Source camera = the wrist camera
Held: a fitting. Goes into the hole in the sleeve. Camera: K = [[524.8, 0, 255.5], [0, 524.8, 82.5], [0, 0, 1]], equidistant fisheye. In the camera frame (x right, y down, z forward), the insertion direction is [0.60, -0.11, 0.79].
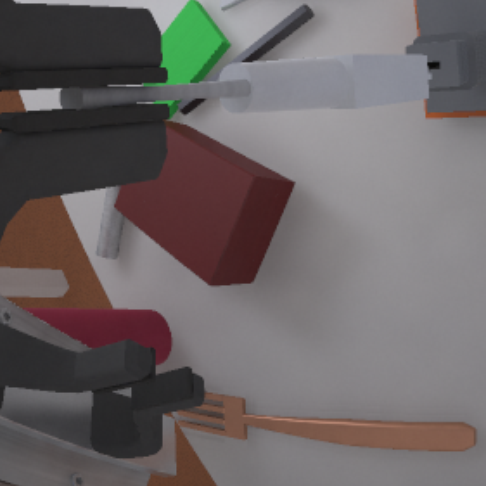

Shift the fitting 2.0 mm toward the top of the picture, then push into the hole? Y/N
No. Swing the fitting's rear end 6 degrees toward the bottom of the picture and 7 degrees to the near side, pivoting on its tip. Then make that move, and guide it straight in.
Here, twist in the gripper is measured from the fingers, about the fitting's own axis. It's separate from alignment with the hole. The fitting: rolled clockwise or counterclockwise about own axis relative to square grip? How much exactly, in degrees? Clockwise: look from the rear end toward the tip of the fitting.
Unclear from this view: probably between 22 degrees clockwise and 7 degrees counterclockwise. A closer look or another angle would help.
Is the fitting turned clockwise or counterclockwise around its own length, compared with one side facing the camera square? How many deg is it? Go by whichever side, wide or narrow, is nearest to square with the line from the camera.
Unclear from this view: probably between 18 degrees clockwise and 10 degrees counterclockwise. A closer look or another angle would help.
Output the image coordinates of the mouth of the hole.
x=432, y=65
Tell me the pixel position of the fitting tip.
x=425, y=76
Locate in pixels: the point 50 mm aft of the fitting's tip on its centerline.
x=269, y=86
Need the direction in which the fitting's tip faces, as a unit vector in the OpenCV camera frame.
[0.72, -0.04, 0.70]
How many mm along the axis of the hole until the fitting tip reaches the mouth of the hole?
6.7 mm
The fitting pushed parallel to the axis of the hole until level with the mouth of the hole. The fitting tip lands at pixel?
x=434, y=73
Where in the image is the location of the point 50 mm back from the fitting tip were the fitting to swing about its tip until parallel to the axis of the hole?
x=310, y=111
